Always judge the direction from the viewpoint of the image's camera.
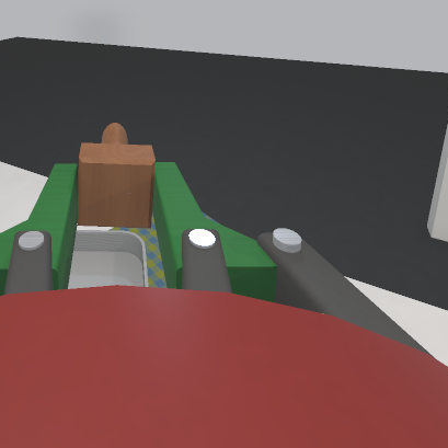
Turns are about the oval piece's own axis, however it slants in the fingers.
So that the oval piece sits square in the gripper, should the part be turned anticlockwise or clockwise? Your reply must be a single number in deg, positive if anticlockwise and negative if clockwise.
3

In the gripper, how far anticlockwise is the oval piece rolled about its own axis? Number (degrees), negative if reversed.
-3
